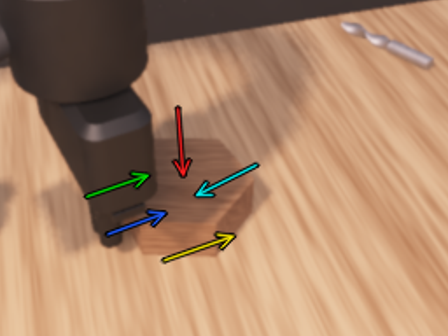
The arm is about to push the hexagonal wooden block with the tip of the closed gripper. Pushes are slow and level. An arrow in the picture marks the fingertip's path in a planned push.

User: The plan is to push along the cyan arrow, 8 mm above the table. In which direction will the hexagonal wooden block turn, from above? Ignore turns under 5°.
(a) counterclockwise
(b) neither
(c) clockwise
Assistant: b

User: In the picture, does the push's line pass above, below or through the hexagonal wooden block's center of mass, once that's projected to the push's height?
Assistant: Through it

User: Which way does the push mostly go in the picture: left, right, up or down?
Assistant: left
